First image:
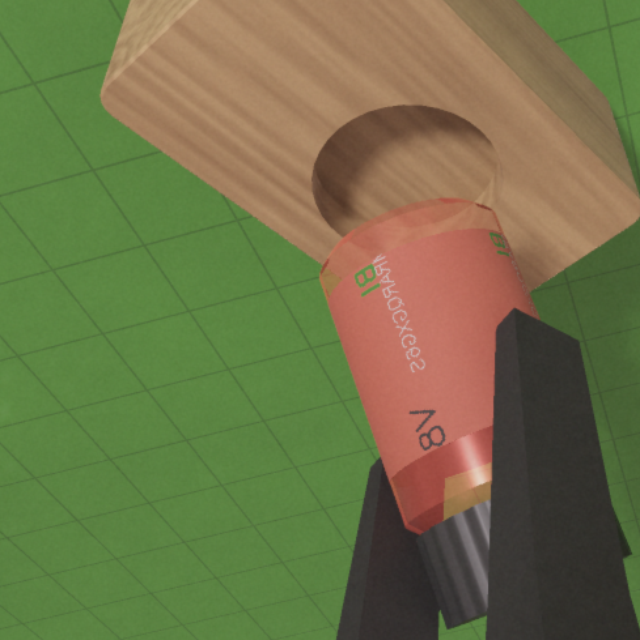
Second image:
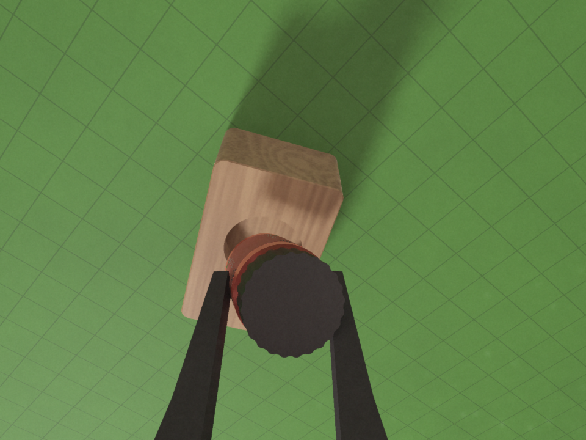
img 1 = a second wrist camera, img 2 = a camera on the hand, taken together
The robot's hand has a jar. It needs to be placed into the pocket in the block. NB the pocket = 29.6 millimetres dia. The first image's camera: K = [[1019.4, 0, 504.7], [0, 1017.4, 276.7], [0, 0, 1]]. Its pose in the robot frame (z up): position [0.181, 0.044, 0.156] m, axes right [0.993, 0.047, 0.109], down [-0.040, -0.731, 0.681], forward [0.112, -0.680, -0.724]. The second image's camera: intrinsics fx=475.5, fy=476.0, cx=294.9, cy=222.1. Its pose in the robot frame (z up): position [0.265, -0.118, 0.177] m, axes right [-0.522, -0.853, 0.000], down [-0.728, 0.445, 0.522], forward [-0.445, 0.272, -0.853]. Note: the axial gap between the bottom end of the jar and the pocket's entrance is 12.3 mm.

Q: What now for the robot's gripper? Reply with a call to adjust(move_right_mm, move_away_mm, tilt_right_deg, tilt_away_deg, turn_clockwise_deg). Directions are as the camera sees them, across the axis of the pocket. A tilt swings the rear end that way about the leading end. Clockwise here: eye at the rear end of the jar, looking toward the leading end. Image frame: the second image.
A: adjust(-0.9, -0.4, -9, 29, 0)

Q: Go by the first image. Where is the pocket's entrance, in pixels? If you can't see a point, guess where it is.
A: (408, 185)

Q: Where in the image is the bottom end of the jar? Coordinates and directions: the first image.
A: (405, 239)

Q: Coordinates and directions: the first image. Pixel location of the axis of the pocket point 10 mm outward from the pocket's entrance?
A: (411, 226)

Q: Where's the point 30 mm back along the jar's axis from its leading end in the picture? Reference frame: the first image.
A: (477, 428)

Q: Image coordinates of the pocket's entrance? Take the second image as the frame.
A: (263, 250)

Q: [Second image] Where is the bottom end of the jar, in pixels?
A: (263, 271)

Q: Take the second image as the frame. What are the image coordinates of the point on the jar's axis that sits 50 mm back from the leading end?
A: (291, 302)

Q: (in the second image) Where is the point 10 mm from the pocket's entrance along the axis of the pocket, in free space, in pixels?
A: (261, 266)

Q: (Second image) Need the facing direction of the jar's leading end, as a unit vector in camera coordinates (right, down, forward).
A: [-0.20, -0.06, 0.98]

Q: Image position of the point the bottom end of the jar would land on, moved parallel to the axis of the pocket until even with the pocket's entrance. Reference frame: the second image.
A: (265, 251)

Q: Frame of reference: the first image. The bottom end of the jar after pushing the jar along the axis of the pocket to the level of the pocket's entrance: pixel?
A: (402, 187)

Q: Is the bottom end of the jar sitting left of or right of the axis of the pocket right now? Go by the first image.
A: left

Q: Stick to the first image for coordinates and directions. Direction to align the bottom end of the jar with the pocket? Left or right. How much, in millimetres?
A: right, 0.9 mm
